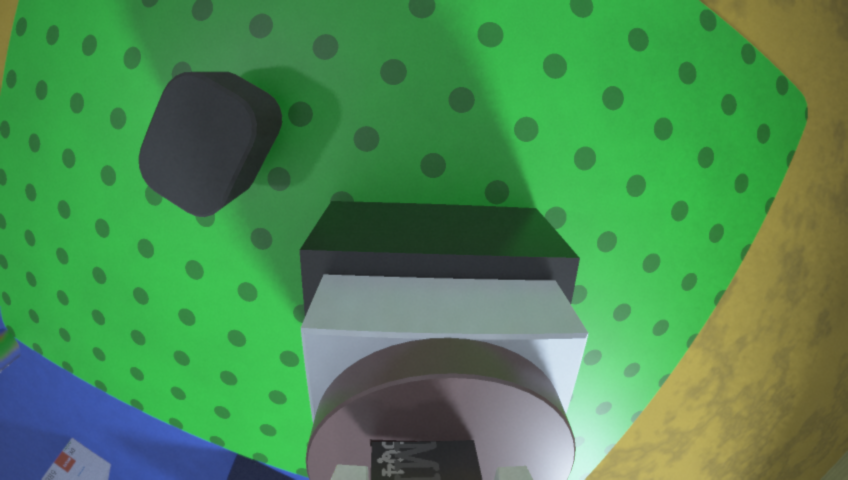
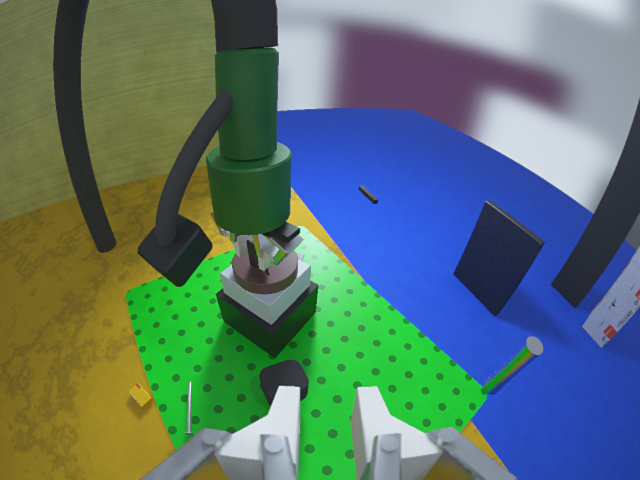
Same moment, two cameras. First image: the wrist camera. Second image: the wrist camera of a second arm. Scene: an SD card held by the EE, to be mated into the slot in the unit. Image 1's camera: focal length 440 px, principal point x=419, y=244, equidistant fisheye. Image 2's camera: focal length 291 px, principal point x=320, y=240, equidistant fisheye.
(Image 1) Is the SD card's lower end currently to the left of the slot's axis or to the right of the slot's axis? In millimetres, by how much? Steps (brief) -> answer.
Leading end at x=423, y=444, slot at x=421, y=444
Gap along the axis ≈ 0.7 mm
Pushed straight in, it lands at x=423, y=441
Its miss has a component of 1.7 px to the right
Scale that way ≈ 4.23 px/mm
Offset = 1.7 / 4.23 = 0.4 mm
Final answer: 0.4 mm right
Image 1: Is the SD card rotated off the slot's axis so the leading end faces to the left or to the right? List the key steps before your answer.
Leading end at x=423, y=444
10 mm back along its center line: x=426, y=476
If it were straight, that would be at x=423, y=476
The difference has a component of 2.2 px to the right
At about 4.6 px/mm, that's 2.2 / 4.6 = 0.5 mm
Its rear end leans asin(0.5 / 10) = 3° that way, so its leading end points to the left
Final answer: left
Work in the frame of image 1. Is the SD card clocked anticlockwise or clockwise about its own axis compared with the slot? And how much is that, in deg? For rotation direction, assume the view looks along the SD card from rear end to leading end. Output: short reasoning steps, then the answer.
Across its leading end, its midline runs from x=371, y=444 to x=473, y=442
Matched to the slot, that would run from x=371, y=444 to x=473, y=442
So it's rolled about 0°
Final answer: 0°
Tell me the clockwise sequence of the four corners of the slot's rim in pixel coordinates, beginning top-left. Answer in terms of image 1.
x=369, y=439, x=473, y=440, x=472, y=448, x=369, y=446
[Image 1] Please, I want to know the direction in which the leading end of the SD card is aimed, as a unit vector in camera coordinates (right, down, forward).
[-0.06, -0.36, 0.93]
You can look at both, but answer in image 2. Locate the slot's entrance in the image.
x=260, y=269
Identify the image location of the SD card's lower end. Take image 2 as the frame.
x=259, y=269
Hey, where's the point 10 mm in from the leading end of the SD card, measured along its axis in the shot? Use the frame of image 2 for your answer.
x=258, y=261
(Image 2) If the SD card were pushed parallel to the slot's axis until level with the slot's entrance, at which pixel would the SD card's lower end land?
x=259, y=269
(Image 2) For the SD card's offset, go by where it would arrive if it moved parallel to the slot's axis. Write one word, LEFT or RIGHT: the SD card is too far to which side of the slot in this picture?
LEFT
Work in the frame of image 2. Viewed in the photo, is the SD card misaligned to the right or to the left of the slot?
Left
